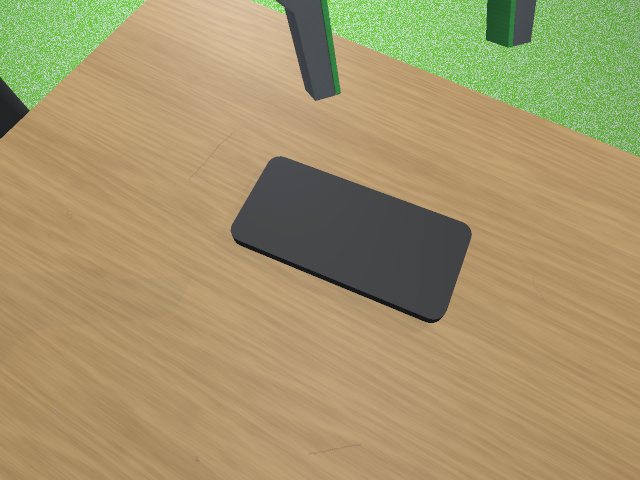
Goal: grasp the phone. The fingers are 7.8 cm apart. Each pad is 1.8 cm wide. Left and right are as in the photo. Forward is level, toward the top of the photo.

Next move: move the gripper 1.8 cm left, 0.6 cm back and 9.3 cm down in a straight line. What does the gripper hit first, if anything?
Nothing
